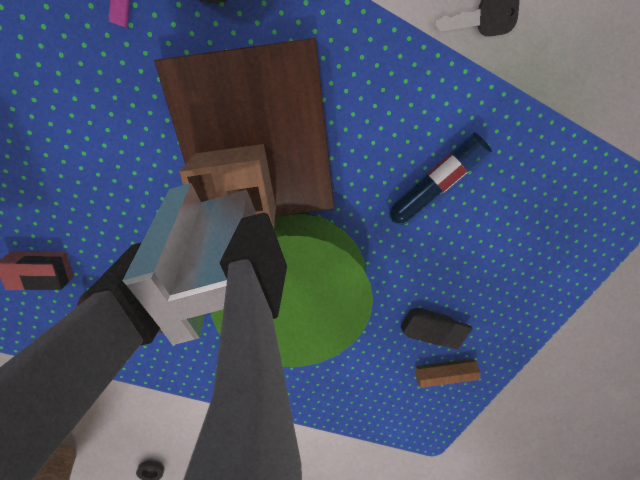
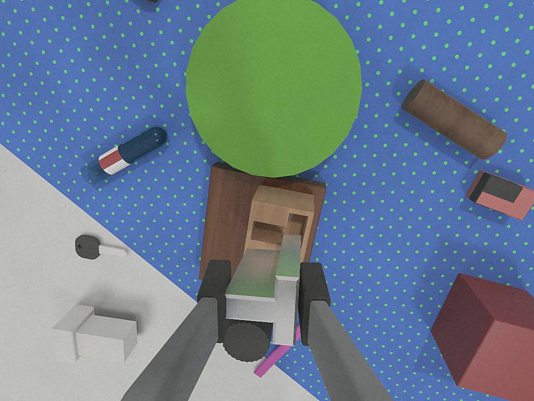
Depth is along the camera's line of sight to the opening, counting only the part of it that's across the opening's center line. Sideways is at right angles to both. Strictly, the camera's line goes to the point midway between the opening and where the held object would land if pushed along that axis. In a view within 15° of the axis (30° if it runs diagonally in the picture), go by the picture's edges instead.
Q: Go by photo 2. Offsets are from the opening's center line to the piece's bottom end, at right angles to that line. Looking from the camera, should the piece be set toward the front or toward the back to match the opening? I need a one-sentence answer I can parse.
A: It should be set toward the front.

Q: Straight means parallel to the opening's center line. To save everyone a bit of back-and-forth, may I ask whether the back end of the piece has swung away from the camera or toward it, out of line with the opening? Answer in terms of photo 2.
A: Toward

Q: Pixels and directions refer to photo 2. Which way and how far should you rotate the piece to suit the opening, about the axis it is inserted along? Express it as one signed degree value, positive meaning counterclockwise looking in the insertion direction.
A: -8°

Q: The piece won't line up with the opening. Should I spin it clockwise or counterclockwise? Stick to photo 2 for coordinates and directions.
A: Spin it 8° clockwise.
